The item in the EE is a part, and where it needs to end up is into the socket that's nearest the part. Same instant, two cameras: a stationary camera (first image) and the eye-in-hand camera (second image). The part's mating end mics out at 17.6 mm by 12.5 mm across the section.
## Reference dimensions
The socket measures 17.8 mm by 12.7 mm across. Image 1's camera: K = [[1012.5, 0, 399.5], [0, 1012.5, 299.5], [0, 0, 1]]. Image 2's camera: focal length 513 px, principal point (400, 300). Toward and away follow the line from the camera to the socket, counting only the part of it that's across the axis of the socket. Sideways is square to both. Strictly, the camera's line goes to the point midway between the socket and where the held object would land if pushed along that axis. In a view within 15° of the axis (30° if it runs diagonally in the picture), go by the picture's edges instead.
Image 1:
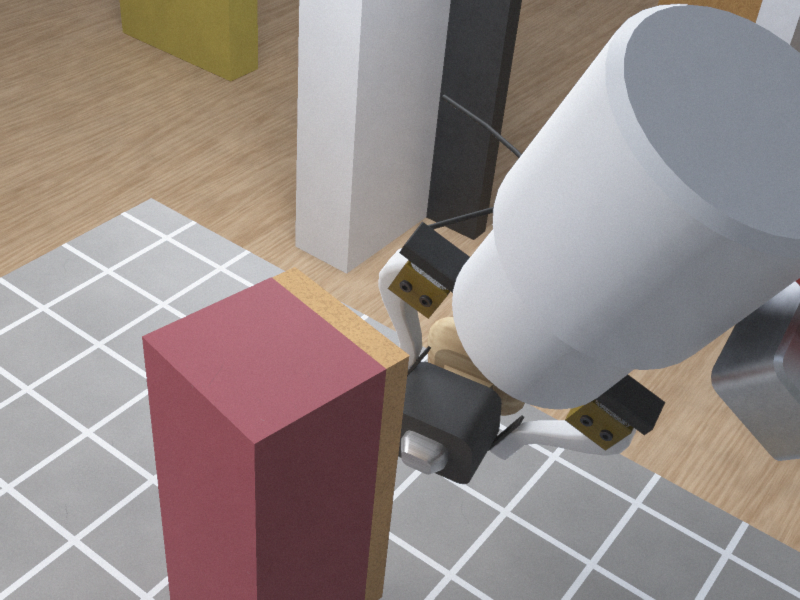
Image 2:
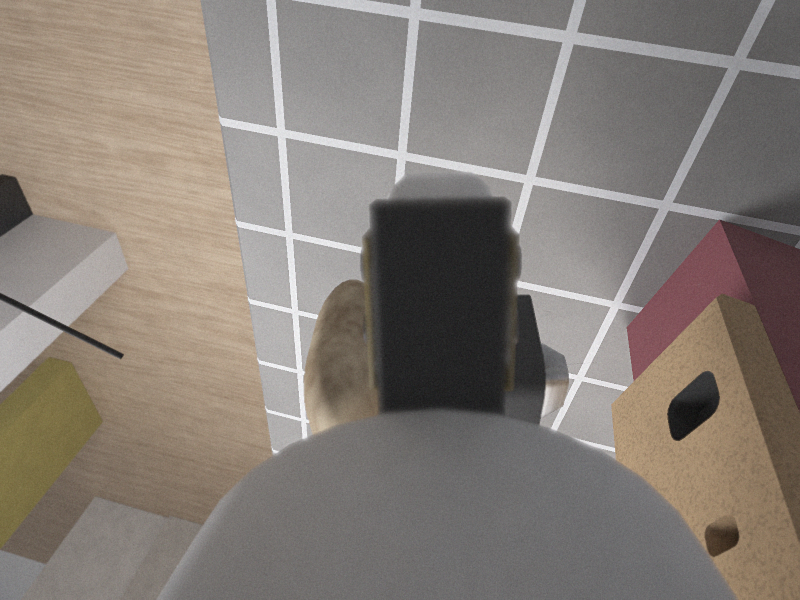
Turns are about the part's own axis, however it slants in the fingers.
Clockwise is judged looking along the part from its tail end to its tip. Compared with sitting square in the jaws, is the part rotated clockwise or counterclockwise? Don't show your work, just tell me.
clockwise
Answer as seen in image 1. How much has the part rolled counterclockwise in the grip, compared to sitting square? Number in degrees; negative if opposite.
25
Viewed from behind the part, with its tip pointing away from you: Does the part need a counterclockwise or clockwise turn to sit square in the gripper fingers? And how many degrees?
25° counterclockwise
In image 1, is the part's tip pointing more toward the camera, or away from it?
toward
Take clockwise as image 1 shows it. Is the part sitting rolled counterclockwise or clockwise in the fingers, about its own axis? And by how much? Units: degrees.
25° counterclockwise
